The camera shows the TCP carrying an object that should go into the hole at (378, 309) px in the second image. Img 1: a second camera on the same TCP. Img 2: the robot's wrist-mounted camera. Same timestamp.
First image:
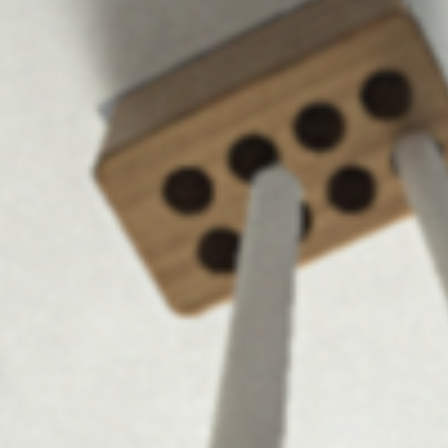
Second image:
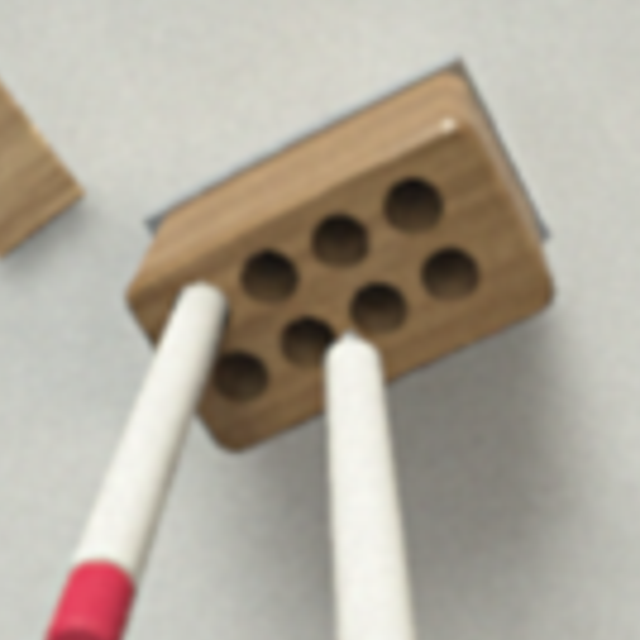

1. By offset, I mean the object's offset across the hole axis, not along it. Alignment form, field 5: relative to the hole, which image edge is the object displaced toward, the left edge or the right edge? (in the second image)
Left edge

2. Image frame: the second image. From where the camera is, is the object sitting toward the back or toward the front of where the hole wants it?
back

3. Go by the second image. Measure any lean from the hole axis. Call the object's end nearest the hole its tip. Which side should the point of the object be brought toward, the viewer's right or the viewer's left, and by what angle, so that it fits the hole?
The viewer's right, 4°

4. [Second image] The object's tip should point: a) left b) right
b

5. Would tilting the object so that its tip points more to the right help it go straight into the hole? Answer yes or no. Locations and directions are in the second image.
yes
